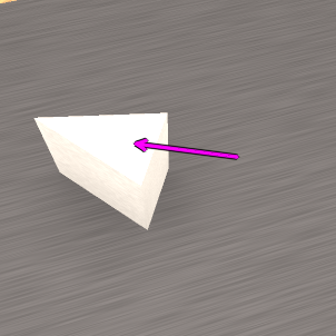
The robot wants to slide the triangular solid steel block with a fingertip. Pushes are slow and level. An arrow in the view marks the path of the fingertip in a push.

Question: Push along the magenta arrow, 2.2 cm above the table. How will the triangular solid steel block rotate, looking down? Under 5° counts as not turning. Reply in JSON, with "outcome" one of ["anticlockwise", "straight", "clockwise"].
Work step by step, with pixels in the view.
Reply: The push goes from (236, 156) to (136, 143).
In the view, it goes mostly left.
The center of mass is at (120, 166).
The push's line passes above the center of mass.
Pushing left, above the center of mass, turns it counterclockwise.
Answer: {"outcome": "anticlockwise"}
